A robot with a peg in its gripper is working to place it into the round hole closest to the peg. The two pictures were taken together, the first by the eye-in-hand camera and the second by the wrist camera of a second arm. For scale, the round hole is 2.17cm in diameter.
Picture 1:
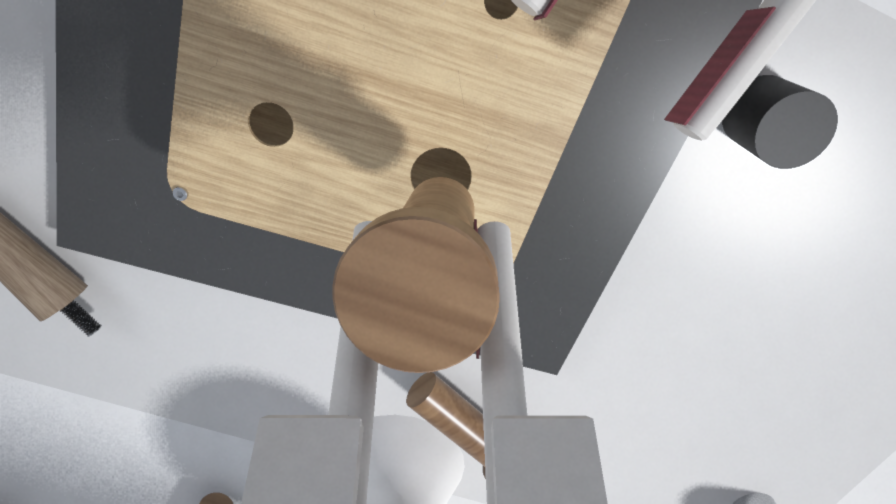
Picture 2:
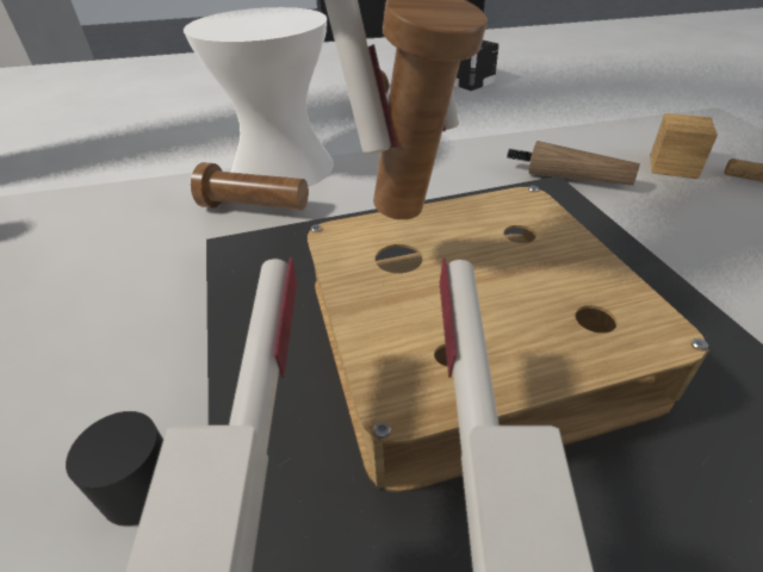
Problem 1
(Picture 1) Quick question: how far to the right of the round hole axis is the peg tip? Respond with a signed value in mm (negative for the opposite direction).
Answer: 0

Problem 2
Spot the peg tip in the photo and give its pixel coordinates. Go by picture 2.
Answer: (398, 203)

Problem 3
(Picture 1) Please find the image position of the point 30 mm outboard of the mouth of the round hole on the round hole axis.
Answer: (440, 213)

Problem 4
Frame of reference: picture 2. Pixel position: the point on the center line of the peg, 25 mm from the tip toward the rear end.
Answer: (408, 150)

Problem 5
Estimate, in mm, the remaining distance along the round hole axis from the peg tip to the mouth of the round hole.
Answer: 29 mm

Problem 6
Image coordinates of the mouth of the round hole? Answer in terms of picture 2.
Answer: (398, 258)

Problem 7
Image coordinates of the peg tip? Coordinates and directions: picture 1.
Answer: (440, 210)

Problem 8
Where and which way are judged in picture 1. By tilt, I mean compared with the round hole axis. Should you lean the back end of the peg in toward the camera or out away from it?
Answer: away

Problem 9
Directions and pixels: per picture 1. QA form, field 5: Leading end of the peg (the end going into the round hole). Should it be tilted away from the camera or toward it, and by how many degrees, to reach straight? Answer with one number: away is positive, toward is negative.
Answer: -12°

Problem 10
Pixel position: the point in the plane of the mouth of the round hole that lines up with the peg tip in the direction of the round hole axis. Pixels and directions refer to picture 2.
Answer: (398, 258)

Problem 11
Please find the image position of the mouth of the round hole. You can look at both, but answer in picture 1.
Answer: (441, 177)

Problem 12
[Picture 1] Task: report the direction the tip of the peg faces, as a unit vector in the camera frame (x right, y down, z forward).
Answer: [0.05, -0.29, 0.96]

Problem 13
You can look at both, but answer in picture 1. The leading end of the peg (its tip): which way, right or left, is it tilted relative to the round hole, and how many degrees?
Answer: Right, 3°

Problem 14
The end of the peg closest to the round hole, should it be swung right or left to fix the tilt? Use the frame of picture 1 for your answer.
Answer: It should be swung left.

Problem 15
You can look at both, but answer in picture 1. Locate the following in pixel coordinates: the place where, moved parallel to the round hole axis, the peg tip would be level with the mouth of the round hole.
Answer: (441, 176)

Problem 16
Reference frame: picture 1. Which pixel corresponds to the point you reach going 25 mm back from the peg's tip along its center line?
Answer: (434, 231)

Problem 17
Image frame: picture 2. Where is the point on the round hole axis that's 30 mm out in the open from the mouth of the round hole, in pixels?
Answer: (398, 199)

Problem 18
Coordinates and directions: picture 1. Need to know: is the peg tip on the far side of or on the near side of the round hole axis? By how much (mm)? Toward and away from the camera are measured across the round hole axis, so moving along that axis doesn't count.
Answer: 0 mm

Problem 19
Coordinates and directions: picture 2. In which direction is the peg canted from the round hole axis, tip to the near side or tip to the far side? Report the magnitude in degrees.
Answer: Far side, 8°

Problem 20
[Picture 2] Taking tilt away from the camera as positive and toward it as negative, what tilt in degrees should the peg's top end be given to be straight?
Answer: +8°
